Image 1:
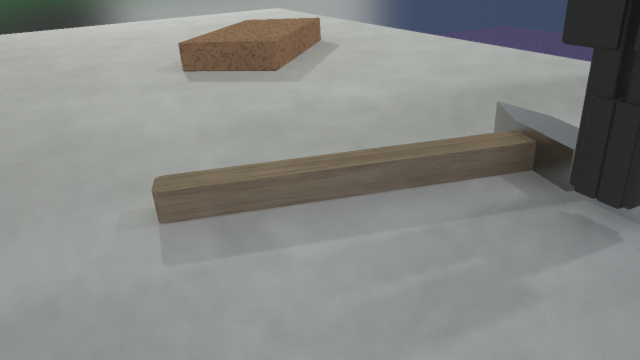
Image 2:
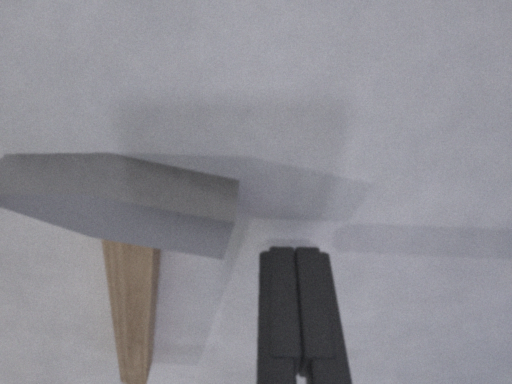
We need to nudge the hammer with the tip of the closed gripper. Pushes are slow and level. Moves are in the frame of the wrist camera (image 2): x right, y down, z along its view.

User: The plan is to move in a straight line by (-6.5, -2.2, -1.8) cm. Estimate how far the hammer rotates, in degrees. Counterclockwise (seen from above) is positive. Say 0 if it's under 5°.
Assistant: 30

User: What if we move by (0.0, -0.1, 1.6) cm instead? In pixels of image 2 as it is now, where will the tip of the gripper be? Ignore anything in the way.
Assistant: (289, 249)

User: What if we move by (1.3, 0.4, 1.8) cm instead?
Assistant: (317, 260)

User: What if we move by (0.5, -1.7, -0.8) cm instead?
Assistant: (310, 217)

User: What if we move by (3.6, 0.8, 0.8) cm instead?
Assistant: (376, 276)

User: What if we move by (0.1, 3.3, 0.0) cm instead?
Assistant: (295, 344)
